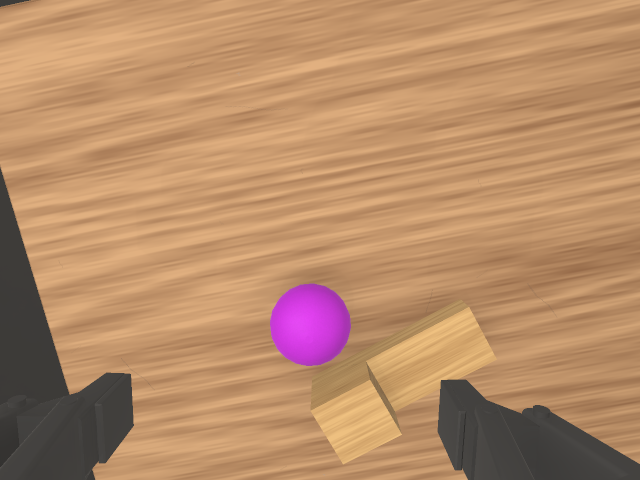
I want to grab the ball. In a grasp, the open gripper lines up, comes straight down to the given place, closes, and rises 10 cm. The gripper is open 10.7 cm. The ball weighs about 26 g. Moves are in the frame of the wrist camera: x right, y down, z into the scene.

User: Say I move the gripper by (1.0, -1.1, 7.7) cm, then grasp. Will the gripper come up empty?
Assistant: No.

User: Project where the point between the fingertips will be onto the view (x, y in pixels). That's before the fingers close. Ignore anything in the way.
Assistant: (316, 325)

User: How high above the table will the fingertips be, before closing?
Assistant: 2.5 cm
